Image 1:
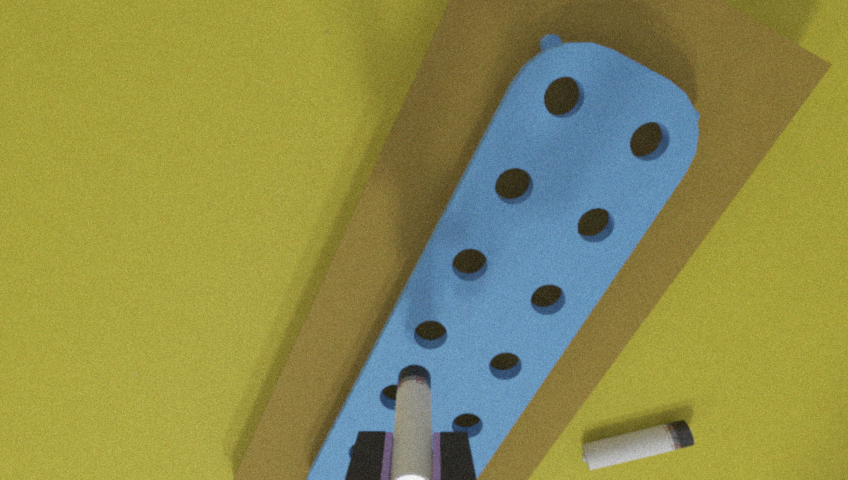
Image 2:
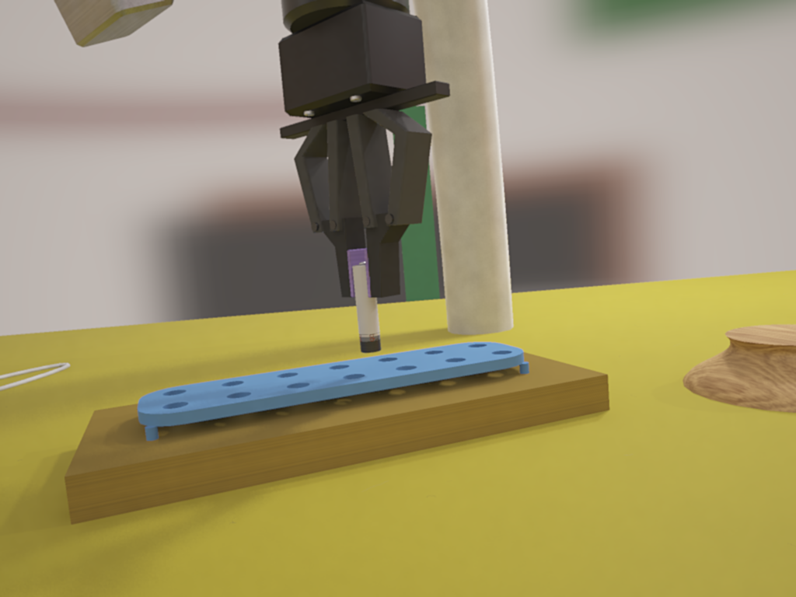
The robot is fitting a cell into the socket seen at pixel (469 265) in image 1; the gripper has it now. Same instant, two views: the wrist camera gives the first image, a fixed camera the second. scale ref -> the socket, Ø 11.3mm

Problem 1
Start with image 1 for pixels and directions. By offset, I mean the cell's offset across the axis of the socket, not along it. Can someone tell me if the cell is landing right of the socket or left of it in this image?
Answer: It's landing left of it.
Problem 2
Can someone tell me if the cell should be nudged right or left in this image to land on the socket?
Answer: It should be nudged right.
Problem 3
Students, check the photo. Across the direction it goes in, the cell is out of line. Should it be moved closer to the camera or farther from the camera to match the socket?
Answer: Closer
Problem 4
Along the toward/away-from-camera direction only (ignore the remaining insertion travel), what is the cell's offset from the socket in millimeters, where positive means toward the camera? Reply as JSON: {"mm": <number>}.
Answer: {"mm": -33.2}
